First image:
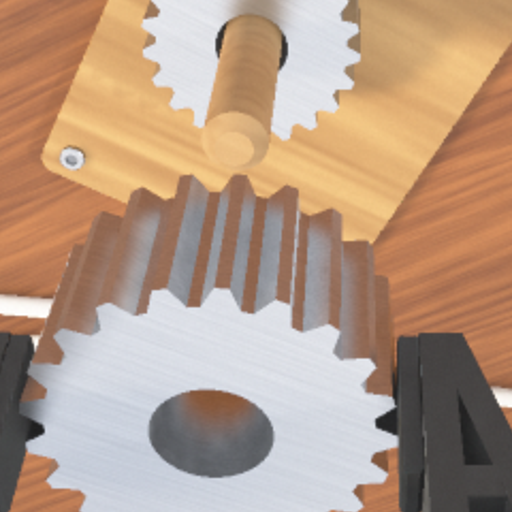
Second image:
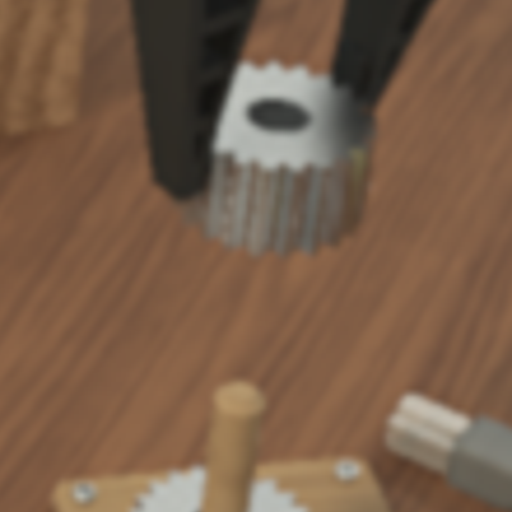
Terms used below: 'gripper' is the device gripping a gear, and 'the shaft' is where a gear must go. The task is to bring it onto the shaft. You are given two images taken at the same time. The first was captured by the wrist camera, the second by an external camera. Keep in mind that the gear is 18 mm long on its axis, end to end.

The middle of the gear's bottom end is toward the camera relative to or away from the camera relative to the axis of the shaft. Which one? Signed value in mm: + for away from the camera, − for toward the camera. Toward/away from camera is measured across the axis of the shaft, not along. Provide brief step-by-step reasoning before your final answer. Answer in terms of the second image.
The second image: leading end at (266, 201), shaft at (241, 391)
The first image: leading end at (229, 312), shaft at (234, 149)
Let g be the gap along the axis, d the offset away from the second image's camera, and s the offset to the right in the second image
s ≈ -0.1 mm
In the second image it looks 34.4 mm out along the axis: 0.8 g + 0.6 d = 34.4
In the first image it looks 17.4 mm out along the axis: 0.52 g - 0.69 d + 0.51 s = 17.4
Solving: g = 39.6 mm, d = 4.5 mm
Answer: 4.5
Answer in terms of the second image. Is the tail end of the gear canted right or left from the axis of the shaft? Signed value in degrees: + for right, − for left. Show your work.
Leading end at (266, 201)
10 mm back along its center line: (272, 155)
If it were straight, that would be at (272, 155)
The difference has a component of 0.0 px right
At about 5.61 px/mm, that's 0.0 / 5.61 = 0.0 mm
Its tail end leans asin(0.0 / 10) = 0° that way
Answer: 0
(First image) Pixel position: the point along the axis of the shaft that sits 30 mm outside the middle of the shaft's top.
(211, 280)
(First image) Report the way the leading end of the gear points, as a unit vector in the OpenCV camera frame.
[-0.02, -0.61, 0.79]
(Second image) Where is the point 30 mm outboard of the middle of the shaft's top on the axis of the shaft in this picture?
(259, 258)
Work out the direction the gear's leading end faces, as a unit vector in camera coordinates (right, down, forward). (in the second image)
[-0.09, 0.84, 0.53]
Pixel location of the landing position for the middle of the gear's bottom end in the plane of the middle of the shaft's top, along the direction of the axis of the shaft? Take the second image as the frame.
(242, 377)
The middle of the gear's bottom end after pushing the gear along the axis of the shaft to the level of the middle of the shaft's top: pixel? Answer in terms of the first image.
(256, 130)
